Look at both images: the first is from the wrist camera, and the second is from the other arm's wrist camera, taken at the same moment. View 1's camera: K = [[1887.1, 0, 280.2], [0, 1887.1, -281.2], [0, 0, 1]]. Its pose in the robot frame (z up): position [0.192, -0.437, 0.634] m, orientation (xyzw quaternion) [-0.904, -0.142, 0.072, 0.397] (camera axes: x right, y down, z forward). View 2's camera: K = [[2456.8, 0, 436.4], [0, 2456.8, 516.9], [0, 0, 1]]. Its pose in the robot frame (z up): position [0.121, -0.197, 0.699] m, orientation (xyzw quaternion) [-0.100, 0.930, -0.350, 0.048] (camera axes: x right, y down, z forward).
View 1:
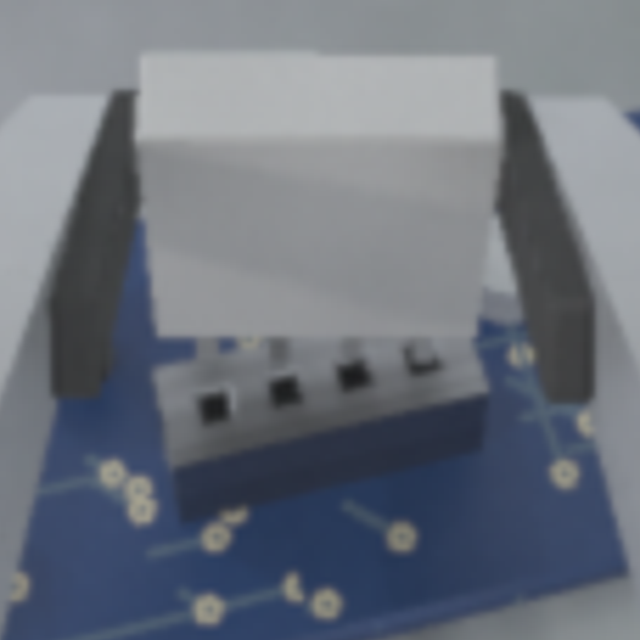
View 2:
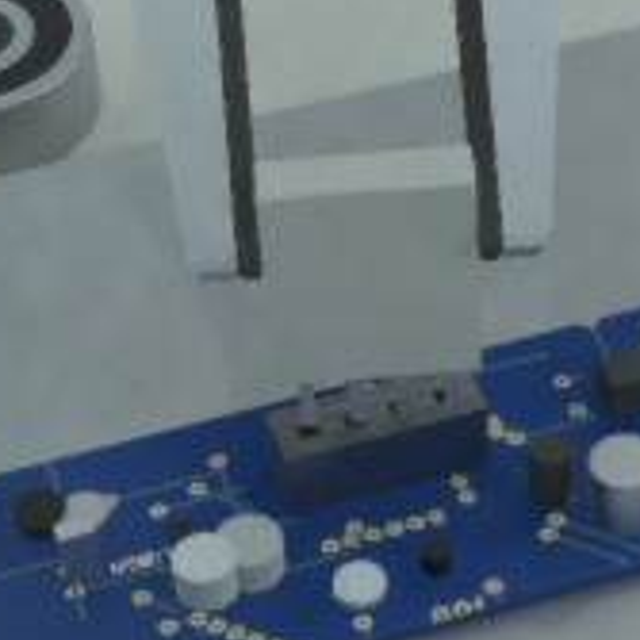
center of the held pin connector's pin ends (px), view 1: (315, 350)
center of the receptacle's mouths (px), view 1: (320, 380)
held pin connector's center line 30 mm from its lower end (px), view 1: (318, 118)
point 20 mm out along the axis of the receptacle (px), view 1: (319, 222)
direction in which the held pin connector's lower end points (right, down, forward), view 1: [0.01, 0.70, 0.71]
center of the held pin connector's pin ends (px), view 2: (381, 415)
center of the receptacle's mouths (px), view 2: (377, 410)
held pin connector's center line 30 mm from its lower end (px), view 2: (365, 191)
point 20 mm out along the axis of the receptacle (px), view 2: (369, 272)
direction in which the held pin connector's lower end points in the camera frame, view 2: [0.04, 0.70, 0.71]
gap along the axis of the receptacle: 1 mm
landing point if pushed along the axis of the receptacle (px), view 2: (381, 421)
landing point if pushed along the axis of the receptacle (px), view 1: (315, 357)

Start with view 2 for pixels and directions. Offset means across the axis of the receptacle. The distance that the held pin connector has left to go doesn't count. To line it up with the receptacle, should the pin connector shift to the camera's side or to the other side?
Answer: the other side

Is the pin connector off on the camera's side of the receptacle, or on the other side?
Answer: the camera's side

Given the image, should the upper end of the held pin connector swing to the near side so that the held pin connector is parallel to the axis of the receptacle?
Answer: yes

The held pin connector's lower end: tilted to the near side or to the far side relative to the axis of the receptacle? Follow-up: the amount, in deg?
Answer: near side, 3°

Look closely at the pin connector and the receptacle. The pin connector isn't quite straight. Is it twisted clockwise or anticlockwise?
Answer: clockwise

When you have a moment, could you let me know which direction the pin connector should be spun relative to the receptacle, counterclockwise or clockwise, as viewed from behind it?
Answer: Counterclockwise
